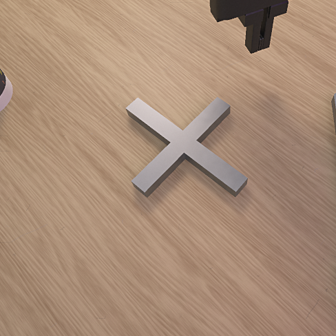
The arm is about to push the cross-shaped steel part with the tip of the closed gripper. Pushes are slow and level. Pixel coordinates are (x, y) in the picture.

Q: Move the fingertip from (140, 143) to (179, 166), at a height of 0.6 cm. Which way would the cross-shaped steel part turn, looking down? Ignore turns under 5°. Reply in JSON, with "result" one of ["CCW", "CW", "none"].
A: {"result": "CCW"}

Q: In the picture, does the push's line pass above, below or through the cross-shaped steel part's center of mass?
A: Below it

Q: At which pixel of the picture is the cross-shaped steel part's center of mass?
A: (184, 144)

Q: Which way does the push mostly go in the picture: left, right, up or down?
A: right
